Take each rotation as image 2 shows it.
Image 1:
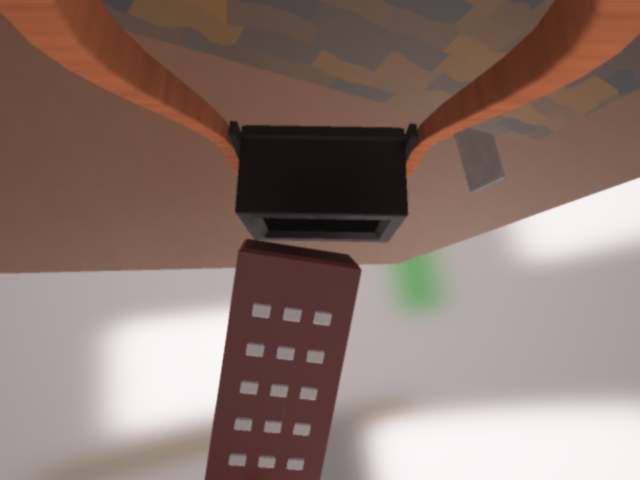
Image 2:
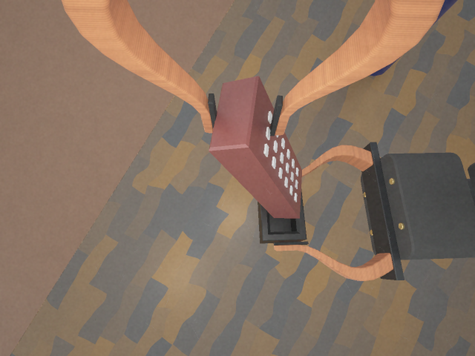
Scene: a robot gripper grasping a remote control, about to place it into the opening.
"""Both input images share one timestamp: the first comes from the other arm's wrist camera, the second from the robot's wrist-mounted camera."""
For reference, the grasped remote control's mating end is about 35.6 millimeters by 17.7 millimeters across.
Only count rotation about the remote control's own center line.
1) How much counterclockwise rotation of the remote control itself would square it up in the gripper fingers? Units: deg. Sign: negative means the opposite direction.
6.2
